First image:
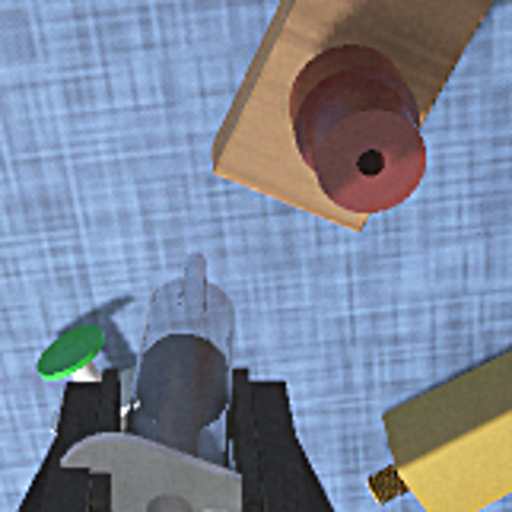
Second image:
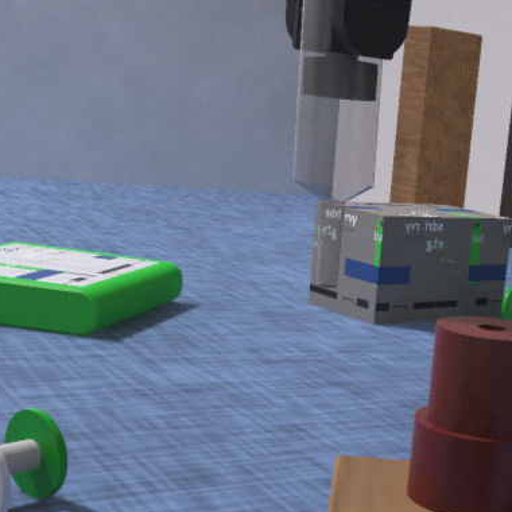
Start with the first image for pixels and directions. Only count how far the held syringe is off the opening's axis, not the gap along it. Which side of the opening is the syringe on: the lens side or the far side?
the far side
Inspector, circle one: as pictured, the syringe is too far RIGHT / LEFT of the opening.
Left
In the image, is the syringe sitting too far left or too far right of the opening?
Left
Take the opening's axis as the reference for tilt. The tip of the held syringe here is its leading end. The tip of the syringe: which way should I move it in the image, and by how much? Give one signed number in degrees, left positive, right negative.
3°
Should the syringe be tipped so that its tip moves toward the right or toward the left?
Its tip should move toward the left.
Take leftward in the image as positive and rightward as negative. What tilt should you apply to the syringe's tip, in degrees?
3°
